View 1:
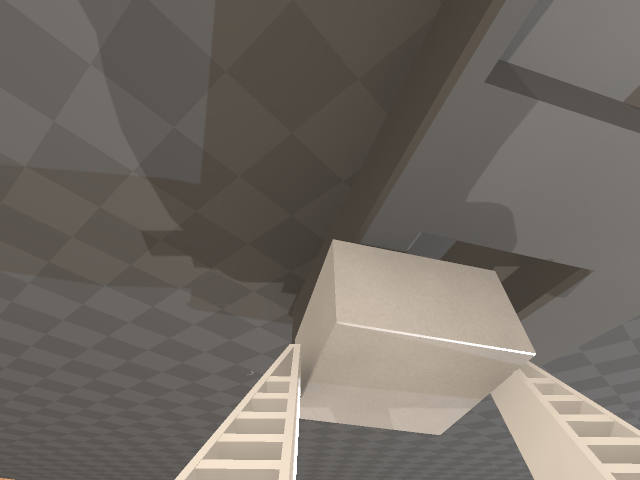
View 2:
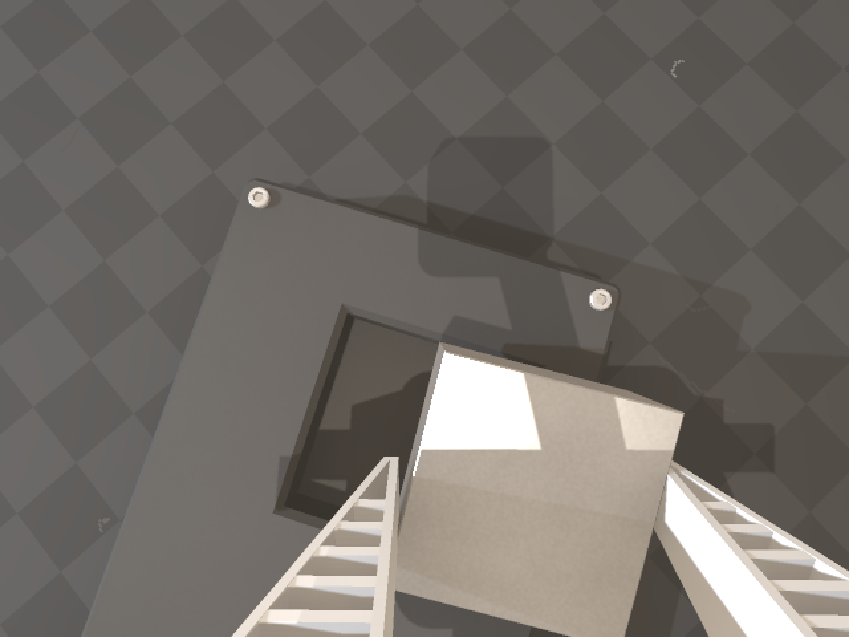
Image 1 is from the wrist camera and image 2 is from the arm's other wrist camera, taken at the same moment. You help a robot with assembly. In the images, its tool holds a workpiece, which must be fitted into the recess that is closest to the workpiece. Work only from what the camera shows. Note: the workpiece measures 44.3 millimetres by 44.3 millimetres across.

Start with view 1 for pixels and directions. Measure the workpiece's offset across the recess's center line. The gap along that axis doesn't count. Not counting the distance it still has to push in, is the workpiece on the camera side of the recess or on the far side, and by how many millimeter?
On the camera side, 10.6 mm.

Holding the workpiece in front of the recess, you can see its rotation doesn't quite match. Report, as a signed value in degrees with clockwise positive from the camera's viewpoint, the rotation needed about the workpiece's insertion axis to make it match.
+3 degrees

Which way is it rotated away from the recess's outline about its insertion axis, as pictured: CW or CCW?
CCW

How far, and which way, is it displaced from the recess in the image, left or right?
20.2 mm left

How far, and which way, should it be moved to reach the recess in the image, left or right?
20.2 mm right

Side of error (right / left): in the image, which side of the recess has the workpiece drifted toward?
Left

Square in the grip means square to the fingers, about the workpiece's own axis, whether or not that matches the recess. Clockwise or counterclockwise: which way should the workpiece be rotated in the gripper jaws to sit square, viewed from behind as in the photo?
Counterclockwise

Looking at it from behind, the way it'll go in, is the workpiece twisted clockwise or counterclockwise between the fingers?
clockwise

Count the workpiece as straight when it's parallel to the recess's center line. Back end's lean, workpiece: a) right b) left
a

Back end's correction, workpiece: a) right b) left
b

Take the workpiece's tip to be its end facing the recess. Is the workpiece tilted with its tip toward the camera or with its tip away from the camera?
It's tilted 7° with its tip away from the camera.

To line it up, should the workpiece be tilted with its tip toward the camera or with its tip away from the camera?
Tilt it 7° with its tip toward the camera.

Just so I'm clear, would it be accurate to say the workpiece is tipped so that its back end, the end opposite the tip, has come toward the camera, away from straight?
Yes
